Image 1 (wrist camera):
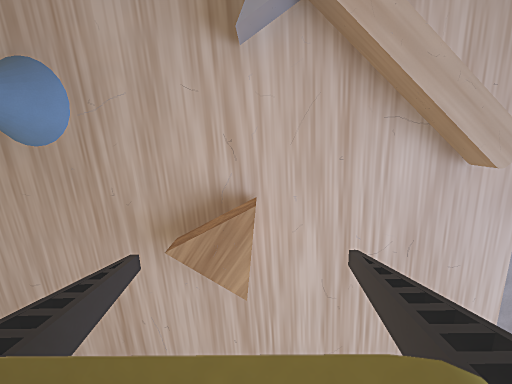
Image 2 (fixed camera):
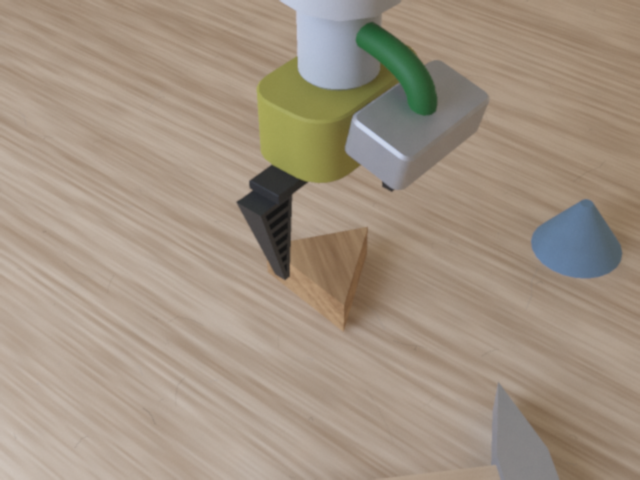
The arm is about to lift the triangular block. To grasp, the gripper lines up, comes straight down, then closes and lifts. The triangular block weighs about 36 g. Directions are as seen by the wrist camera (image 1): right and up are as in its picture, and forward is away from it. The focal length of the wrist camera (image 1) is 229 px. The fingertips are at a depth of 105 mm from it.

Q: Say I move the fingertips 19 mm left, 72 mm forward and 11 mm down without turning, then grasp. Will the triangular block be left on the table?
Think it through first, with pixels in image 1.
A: Open fingertips: [161, 247] and [285, 244]
Their height above the table: 14 mm
Way in: clear.
The fingers overlap it by 11 mm from their tips.
Width at the pads: 63 mm
Once gripped, the pads press on it head-on.
Weight: about 36 g
Center of mass: [224, 246], 13 mm horizontally from the middle of where it's gripped
The pads can hold that.
Answer: No.

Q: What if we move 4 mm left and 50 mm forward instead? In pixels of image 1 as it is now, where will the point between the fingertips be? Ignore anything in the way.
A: [240, 237]

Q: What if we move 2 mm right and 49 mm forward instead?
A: [250, 238]

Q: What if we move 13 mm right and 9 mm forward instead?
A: [269, 254]

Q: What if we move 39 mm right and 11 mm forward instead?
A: [320, 253]

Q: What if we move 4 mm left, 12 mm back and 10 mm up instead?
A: [231, 244]

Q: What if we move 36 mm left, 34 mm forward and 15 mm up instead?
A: [186, 217]

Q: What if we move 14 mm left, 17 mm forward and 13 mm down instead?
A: [217, 275]
